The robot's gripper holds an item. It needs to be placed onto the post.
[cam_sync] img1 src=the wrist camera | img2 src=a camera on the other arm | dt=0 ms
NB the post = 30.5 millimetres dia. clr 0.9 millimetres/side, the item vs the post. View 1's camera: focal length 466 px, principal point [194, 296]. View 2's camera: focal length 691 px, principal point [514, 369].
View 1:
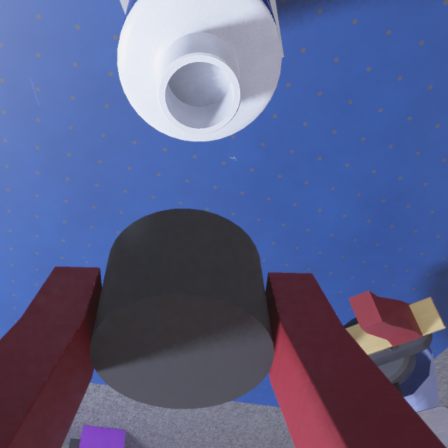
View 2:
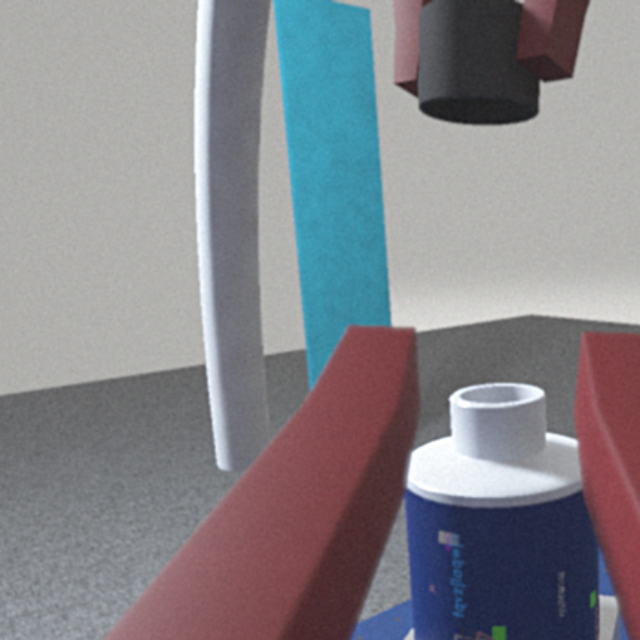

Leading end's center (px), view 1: [184, 271]
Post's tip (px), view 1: [199, 97]
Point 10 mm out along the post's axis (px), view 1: [199, 111]
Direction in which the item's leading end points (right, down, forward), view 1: [0.00, -0.70, 0.71]
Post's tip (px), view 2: [497, 394]
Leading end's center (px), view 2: [479, 112]
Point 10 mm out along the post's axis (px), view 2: [496, 363]
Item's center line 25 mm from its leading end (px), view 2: [480, 25]
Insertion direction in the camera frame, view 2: [0.03, 0.98, 0.20]
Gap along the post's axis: 87.0 mm
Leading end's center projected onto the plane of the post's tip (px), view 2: [490, 392]
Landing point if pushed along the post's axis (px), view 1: [188, 92]
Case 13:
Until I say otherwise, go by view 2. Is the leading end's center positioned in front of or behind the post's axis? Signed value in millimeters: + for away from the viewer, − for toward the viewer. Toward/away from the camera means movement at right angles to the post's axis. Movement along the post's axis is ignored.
3.4
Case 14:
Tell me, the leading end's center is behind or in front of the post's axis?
Behind
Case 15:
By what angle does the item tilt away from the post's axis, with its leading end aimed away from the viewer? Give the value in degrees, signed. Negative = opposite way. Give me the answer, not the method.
-5
